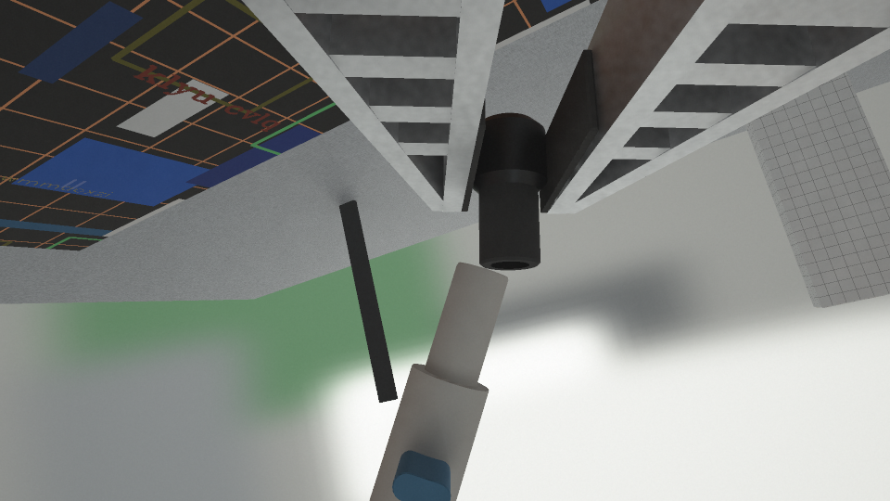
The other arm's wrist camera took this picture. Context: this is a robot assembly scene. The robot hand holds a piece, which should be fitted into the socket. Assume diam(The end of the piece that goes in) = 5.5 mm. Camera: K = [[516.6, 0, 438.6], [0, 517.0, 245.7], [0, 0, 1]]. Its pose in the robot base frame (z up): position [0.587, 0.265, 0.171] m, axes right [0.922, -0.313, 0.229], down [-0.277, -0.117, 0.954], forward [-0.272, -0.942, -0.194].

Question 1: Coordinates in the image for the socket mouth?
(509, 265)

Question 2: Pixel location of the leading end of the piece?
(483, 270)

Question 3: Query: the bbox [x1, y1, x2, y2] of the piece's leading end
[457, 261, 509, 278]

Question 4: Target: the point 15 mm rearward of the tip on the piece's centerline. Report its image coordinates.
(439, 414)

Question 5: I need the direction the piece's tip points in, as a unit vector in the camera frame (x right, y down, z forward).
[0.30, -0.95, 0.10]

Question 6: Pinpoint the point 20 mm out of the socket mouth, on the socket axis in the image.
(512, 396)

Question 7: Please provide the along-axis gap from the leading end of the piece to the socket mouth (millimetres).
6 mm

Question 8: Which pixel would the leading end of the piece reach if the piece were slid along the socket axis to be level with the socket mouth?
(482, 211)

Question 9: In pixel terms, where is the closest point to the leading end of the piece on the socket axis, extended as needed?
(510, 304)

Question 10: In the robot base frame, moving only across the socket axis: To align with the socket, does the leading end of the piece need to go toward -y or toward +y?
-y

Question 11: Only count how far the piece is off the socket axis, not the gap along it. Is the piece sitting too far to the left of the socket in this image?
Yes

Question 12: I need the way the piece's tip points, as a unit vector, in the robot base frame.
[0.51, -0.08, -0.86]

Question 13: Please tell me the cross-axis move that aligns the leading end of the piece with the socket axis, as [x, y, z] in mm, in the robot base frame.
[-3.3, -29.3, 2.4]

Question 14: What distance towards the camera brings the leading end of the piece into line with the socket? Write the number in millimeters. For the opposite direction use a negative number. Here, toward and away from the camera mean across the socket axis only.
-29

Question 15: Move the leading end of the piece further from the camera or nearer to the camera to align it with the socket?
further

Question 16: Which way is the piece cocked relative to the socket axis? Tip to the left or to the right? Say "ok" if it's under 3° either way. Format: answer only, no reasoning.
right

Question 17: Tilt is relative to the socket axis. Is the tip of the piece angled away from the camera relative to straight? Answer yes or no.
no

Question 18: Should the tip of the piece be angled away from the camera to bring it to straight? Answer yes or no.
yes
